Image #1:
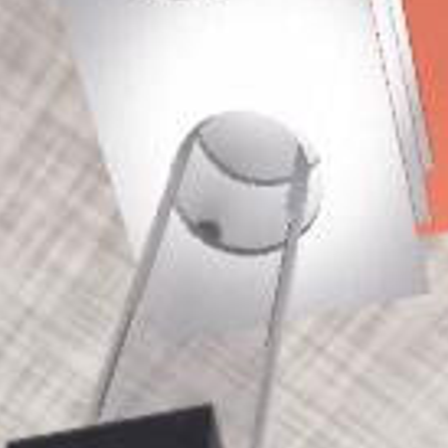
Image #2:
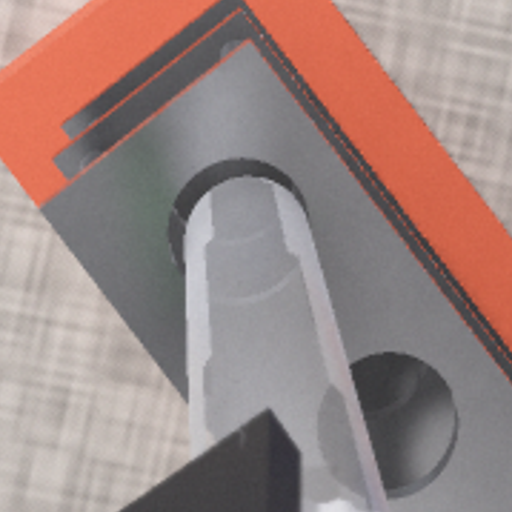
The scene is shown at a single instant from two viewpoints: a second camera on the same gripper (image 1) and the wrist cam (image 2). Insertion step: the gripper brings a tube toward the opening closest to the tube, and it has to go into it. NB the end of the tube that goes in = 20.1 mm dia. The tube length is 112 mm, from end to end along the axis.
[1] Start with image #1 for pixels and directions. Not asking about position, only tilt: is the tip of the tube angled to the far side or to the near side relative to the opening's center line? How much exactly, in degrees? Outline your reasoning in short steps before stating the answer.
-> If it were straight, the tube would be seen about 23° from end-on
It's seen about 23° from end-on
Its rear end leans 23 - 23 = 0°
So: 0 deg

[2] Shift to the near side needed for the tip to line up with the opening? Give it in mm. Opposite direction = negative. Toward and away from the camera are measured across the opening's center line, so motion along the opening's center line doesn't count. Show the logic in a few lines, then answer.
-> Image #1: tip at (241, 174), opening at (246, 183)
Image #2: tip at (247, 238), opening at (239, 231)
Let g be the gap along the axis, d the offset away from image #1's camera, and s the offset to the right in image #1
s ≈ -1.0 mm
In image #1 it looks -1.1 mm out along the axis: 0.39 g + 0.92 d = -1.1
In image #2 it looks 1.3 mm out along the axis: 0.32 g - 0.95 d - 0.01 s = 1.3
Solving: g = 0.2 mm, d = -1.3 mm
So: -1.3
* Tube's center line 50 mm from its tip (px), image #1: (200, 332)
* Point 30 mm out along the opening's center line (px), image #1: (223, 270)
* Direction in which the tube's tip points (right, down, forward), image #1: [0.14, -0.57, 0.81]
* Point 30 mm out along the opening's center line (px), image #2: (250, 302)
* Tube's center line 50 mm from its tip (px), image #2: (267, 371)
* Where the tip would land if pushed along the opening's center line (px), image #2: (247, 237)
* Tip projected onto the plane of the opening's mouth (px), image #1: (241, 174)

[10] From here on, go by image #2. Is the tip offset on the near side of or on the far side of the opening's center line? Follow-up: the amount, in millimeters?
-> Far side, 1.3 mm

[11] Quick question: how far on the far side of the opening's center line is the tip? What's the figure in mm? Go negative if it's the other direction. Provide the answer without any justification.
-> 1.3
